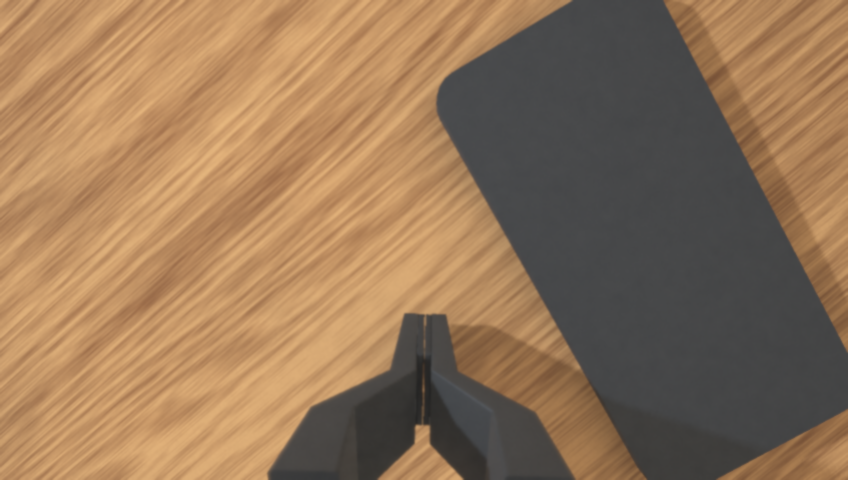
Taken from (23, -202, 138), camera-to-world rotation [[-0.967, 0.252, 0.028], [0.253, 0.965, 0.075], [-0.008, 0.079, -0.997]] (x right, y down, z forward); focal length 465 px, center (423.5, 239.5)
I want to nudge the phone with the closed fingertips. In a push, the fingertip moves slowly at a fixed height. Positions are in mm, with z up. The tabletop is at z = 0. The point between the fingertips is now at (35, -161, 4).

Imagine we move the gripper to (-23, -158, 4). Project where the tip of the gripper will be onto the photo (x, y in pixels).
(617, 308)

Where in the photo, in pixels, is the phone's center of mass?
(646, 244)

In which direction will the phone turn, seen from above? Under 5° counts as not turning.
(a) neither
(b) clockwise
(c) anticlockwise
c

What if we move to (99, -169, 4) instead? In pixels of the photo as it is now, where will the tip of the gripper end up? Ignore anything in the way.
(207, 372)
